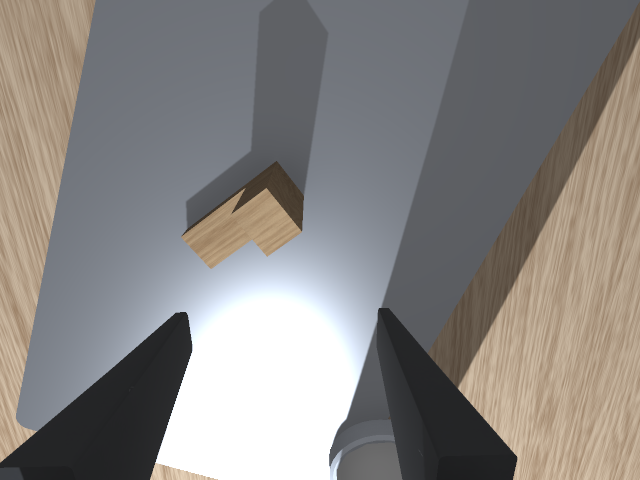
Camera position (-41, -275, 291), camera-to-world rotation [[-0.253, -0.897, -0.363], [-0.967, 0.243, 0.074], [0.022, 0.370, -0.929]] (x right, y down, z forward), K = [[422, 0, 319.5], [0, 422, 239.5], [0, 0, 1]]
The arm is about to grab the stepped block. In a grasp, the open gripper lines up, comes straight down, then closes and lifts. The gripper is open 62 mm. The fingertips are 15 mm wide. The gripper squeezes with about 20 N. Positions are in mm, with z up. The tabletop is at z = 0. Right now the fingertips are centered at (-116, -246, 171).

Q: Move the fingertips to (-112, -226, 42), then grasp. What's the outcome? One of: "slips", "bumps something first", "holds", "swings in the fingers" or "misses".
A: holds
